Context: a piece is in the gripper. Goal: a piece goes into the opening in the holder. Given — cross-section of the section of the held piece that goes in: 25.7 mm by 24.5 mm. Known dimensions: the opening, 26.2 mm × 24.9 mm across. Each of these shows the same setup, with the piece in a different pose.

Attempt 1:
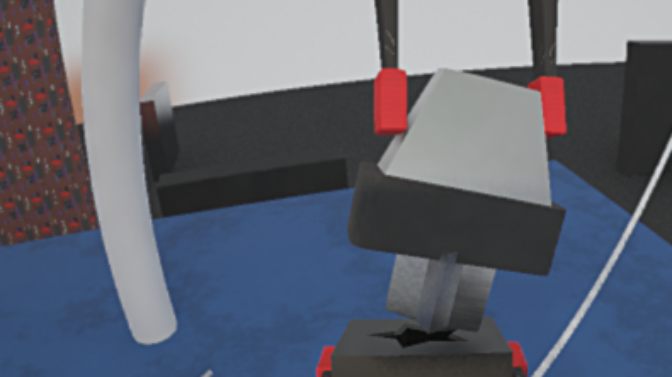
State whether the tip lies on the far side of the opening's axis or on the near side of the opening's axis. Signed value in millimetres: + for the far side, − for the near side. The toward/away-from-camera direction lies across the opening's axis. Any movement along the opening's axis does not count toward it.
-4.9

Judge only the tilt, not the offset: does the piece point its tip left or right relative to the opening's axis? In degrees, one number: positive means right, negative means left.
-14

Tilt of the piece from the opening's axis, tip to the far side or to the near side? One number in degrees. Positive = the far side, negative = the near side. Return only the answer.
+10

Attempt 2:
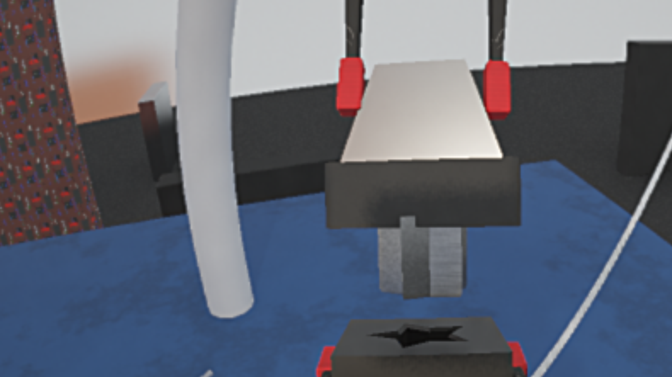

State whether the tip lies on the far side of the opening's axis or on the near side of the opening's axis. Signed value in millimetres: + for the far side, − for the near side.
+1.3

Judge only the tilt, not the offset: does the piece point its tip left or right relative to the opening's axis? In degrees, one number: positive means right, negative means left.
0

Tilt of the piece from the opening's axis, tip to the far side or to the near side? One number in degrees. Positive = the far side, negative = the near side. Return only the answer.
0

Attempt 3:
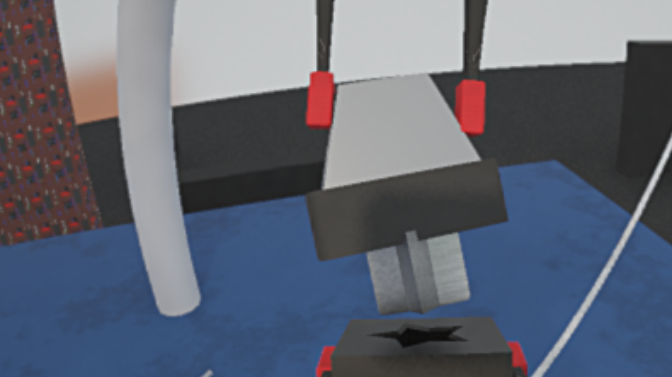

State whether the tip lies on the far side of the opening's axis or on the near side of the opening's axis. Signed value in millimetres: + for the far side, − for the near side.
+1.5

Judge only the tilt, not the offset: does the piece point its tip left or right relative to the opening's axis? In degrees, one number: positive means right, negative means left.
+10

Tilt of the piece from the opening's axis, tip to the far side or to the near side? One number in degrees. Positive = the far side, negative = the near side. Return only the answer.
-1

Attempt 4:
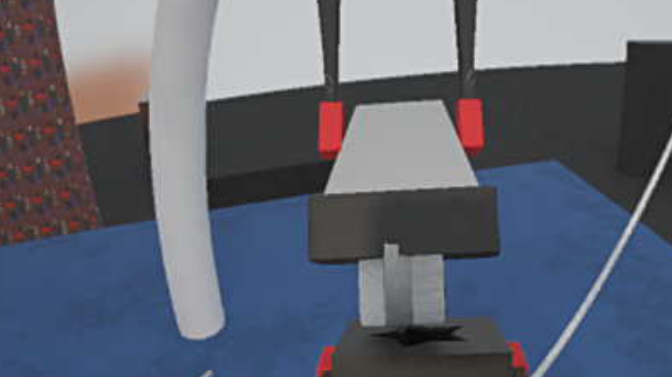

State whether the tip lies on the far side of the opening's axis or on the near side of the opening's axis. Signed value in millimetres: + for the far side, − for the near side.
+1.0

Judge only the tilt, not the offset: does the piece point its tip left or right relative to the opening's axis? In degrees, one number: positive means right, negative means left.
+1

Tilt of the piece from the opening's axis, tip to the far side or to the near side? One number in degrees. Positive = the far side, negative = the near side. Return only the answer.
-11

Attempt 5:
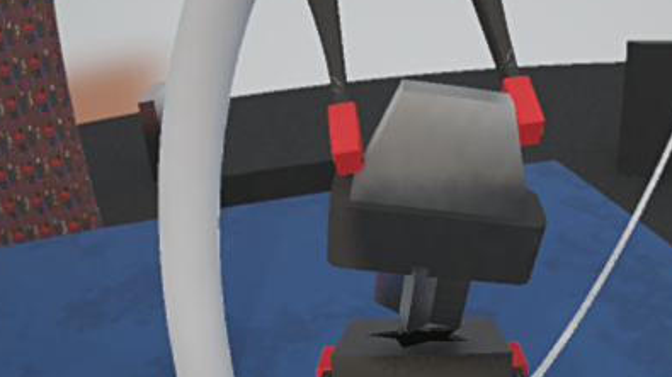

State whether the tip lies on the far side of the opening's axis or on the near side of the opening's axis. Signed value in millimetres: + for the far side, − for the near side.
+3.5

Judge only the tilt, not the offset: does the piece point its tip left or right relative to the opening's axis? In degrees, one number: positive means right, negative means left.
-9

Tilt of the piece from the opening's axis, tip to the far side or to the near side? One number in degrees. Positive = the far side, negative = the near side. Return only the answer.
+31

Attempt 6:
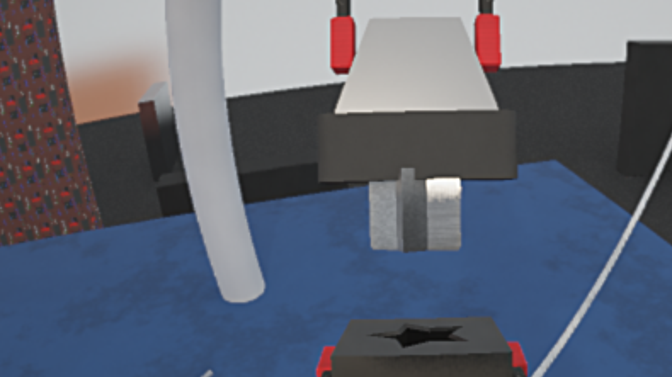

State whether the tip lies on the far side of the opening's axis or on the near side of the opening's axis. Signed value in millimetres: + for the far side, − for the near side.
0.0

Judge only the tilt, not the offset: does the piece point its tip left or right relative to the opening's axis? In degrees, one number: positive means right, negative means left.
0

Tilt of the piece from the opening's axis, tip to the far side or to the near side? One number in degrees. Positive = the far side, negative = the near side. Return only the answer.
0
